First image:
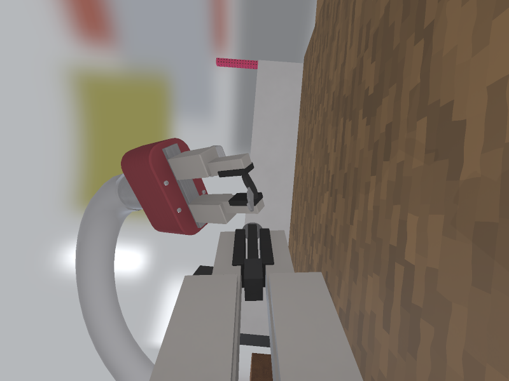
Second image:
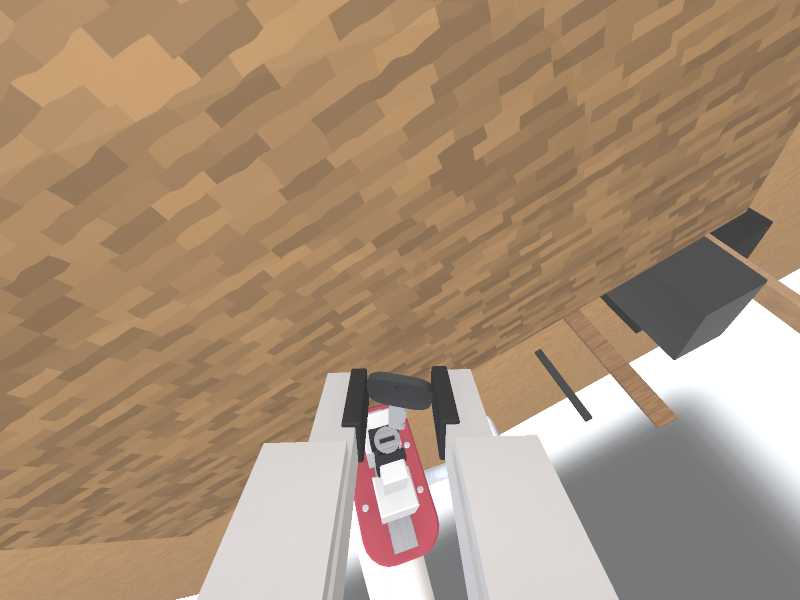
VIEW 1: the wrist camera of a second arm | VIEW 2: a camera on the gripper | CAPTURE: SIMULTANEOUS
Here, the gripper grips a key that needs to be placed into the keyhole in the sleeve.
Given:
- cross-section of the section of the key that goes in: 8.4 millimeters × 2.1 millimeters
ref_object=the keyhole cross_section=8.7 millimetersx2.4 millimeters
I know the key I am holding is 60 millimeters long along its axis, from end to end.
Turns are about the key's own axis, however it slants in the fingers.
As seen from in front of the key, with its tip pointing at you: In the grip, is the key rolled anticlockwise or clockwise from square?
anticlockwise
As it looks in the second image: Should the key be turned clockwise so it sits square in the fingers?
no
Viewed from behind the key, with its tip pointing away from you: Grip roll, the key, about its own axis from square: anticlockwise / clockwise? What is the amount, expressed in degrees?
clockwise, 12°
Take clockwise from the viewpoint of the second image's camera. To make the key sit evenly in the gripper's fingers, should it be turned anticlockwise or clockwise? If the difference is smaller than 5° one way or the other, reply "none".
anticlockwise
